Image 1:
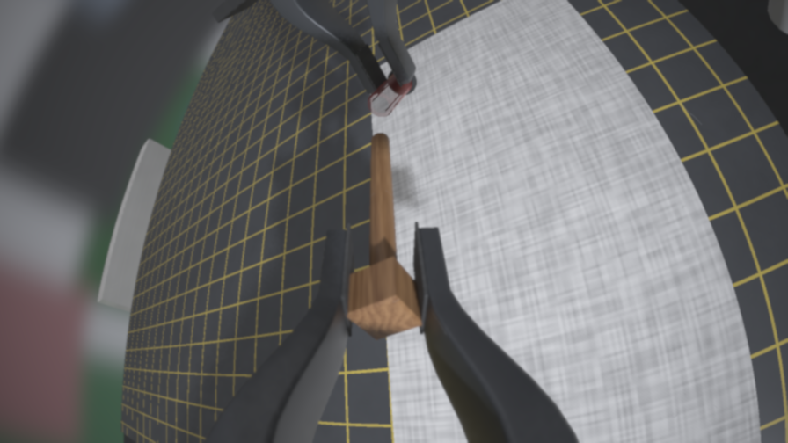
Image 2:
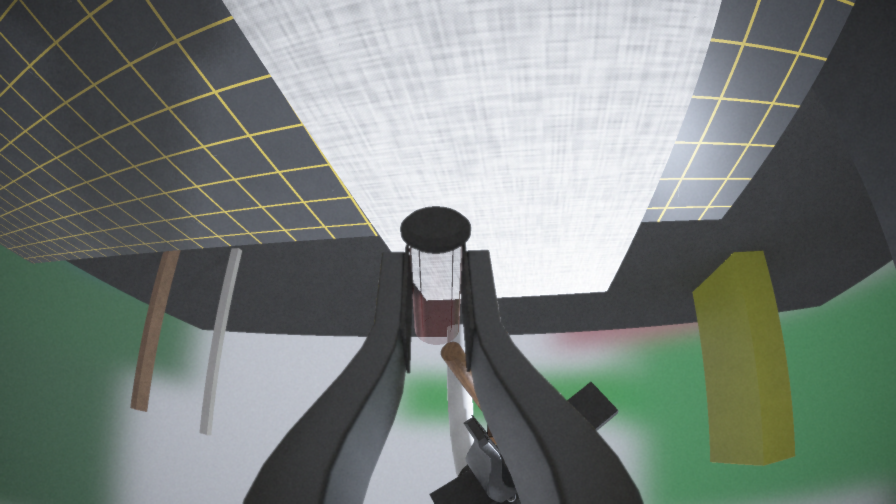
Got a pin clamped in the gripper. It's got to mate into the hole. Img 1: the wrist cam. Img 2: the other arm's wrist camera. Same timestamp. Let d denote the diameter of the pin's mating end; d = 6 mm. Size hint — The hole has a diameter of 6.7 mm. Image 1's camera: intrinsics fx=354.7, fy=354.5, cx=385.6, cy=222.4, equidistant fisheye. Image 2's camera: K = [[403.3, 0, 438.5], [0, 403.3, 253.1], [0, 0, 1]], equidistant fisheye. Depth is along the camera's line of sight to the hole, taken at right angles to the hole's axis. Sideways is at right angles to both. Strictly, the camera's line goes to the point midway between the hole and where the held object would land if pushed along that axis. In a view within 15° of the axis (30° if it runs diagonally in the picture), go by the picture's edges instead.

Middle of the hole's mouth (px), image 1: (380,105)
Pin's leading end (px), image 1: (380,140)
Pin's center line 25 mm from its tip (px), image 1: (381,183)
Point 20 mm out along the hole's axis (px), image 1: (358,129)
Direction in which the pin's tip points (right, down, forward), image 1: [-0.02, -0.66, 0.75]
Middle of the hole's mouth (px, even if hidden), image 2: (436,328)
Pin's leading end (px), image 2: (450,351)
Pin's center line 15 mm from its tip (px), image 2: (467,375)
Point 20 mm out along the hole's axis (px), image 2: (437,378)
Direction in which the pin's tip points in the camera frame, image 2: [-0.35, -0.66, -0.66]
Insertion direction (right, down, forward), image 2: [-0.01, -0.80, -0.60]
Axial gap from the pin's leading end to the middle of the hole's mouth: 17 mm
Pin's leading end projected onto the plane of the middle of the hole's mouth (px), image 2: (452,305)
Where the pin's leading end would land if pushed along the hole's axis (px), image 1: (396,118)

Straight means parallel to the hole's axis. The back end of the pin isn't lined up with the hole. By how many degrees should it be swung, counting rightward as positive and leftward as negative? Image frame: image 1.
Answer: -16°

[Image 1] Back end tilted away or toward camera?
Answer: toward

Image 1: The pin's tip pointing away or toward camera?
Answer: away

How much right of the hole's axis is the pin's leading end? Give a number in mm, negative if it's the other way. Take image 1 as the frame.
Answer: 8

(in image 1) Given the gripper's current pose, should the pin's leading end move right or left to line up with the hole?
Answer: Left
